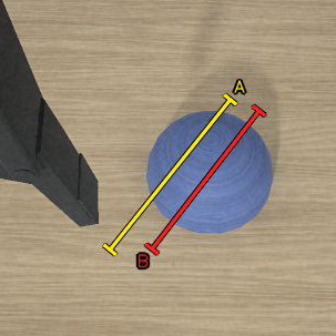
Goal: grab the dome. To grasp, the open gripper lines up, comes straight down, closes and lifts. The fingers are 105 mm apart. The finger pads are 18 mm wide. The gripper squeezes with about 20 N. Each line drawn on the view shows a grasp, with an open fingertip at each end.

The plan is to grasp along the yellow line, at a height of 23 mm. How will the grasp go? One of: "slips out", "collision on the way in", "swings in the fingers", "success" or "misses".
slips out
